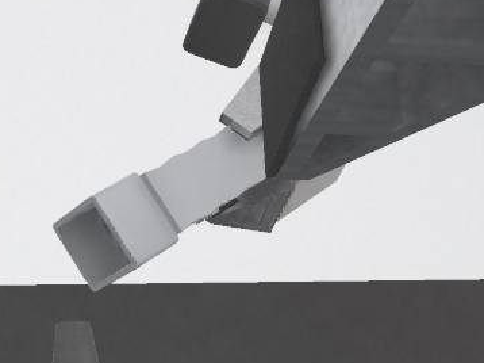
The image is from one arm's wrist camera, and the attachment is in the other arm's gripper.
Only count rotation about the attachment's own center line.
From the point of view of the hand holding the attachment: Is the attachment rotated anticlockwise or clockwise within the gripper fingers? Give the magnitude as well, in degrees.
anticlockwise, 27°
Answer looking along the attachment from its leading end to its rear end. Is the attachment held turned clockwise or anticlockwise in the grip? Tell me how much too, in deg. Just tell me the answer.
clockwise, 27°
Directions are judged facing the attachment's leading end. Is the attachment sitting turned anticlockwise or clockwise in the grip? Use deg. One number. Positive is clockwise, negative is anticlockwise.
+27
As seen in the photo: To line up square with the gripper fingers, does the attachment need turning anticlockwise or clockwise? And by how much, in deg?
anticlockwise, 27°
